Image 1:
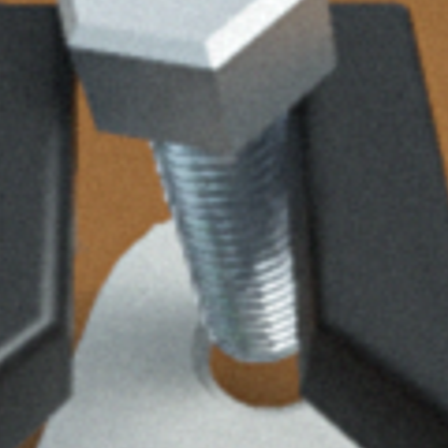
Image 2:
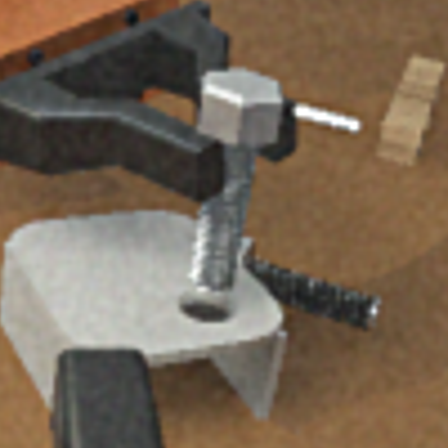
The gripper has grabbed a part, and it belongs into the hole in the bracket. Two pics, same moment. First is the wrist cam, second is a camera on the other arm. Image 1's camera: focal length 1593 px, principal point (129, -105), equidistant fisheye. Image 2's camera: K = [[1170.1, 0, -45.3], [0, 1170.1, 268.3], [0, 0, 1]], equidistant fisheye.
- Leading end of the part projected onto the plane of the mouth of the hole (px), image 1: (269, 345)
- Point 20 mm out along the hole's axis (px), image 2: (219, 238)
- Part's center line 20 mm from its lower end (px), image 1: (238, 205)

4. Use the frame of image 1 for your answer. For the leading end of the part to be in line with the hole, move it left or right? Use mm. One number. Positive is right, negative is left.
0.0
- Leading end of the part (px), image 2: (211, 282)
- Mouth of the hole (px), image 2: (207, 305)

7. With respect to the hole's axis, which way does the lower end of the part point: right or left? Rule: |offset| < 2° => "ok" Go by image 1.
ok
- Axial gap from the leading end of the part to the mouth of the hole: 7.0 mm
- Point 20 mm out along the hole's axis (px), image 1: (247, 245)
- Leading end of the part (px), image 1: (262, 312)
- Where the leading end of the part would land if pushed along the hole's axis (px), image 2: (207, 305)
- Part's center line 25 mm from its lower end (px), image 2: (226, 195)
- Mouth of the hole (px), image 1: (270, 345)
